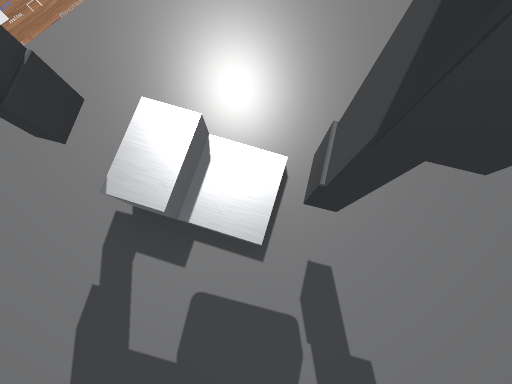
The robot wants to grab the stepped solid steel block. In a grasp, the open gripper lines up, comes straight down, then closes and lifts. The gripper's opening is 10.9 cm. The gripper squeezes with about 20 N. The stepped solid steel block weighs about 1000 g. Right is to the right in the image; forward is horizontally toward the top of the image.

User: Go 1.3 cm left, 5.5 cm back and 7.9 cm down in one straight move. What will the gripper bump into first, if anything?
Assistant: The table
